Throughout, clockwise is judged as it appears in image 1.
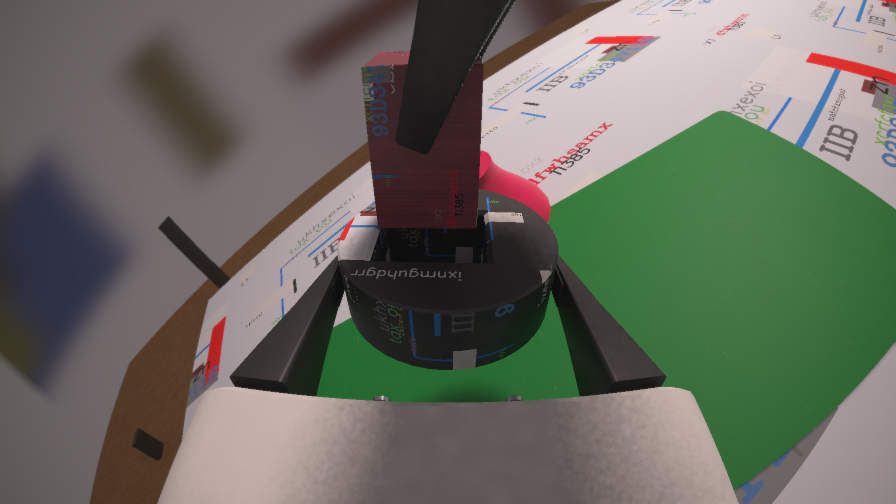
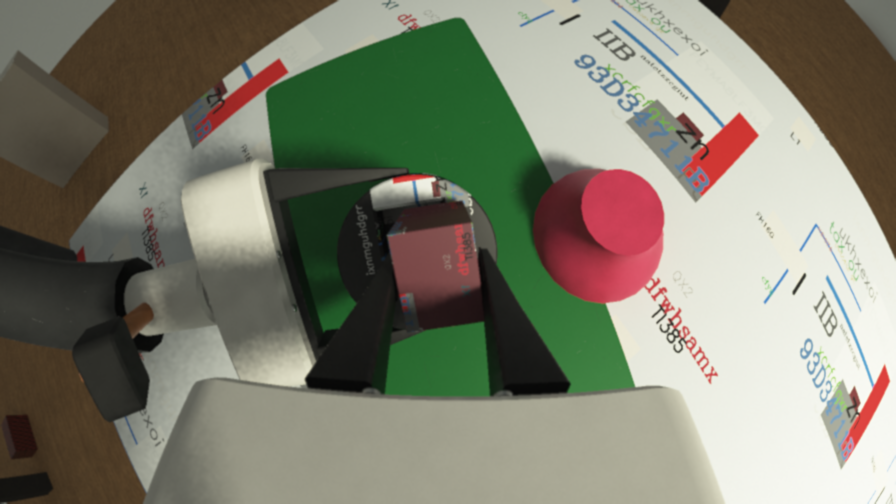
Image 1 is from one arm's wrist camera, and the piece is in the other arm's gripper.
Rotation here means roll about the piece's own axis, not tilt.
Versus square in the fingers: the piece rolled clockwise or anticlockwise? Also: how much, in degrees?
Anticlockwise, 10 degrees
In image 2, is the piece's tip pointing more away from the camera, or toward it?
Away
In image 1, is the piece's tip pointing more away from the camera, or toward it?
Away
